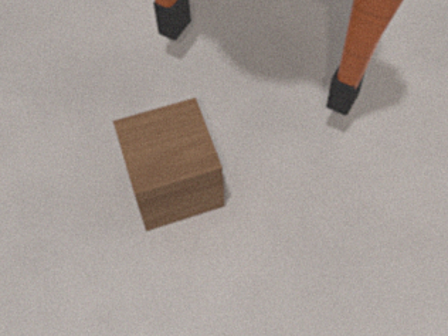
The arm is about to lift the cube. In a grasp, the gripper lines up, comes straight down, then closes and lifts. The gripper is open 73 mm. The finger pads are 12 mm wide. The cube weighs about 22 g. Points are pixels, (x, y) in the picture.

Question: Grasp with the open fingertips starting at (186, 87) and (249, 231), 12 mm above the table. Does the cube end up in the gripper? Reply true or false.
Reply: true
